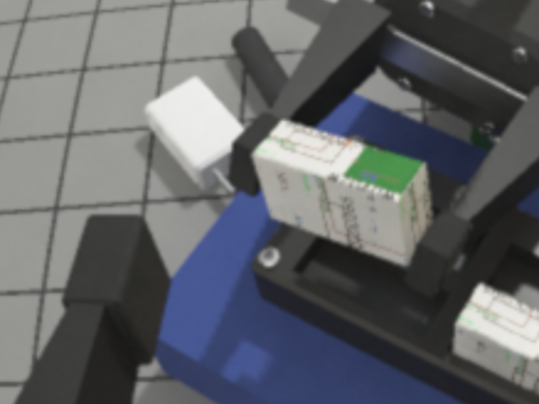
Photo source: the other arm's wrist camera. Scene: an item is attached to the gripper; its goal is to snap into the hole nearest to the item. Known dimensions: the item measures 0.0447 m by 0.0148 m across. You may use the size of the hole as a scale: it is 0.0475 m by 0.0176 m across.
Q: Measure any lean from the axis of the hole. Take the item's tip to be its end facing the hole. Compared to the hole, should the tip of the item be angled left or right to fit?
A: Left.

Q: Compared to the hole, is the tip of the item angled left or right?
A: Right.

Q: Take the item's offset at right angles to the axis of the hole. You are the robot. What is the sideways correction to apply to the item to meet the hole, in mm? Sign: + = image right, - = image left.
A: +4.2 mm

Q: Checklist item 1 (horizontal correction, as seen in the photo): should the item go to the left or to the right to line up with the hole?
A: Right

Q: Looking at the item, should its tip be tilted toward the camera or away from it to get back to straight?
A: away
